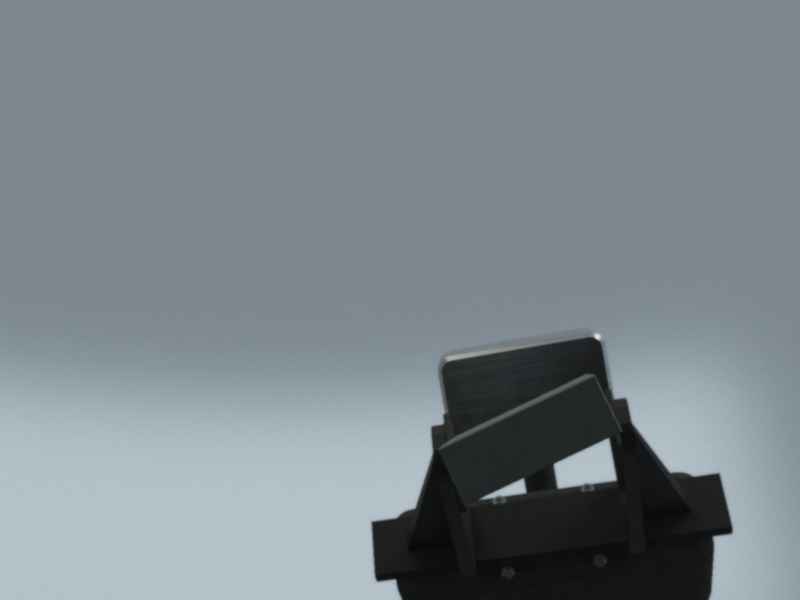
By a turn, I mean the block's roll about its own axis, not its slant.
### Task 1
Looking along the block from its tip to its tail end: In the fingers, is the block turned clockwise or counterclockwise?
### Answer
Counterclockwise
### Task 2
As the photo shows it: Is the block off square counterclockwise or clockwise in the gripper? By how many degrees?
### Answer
Counterclockwise, 17°
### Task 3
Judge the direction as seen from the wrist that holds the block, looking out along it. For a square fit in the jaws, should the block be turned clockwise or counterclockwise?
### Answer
Counterclockwise
